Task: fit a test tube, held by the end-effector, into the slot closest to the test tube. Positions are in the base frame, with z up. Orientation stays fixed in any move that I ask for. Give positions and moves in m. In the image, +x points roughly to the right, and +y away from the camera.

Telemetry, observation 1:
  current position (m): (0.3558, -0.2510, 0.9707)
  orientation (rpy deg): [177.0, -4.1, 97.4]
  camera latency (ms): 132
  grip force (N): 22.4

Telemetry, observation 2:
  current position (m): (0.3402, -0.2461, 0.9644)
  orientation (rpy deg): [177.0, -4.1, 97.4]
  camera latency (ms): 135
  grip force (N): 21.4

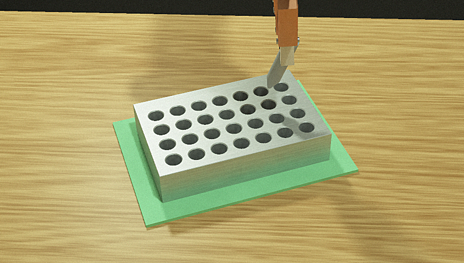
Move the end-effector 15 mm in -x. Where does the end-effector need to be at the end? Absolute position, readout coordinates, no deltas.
(0.3252, -0.2461, 0.9644)
